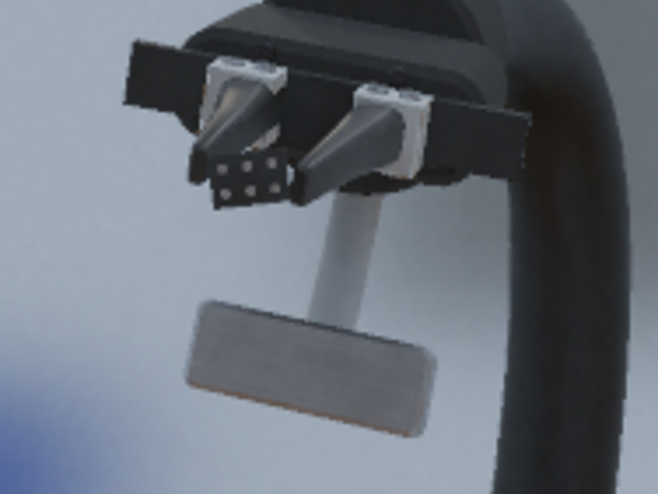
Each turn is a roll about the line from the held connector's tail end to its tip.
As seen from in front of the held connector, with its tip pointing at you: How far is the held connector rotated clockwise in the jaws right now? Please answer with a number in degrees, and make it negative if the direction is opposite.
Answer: -18
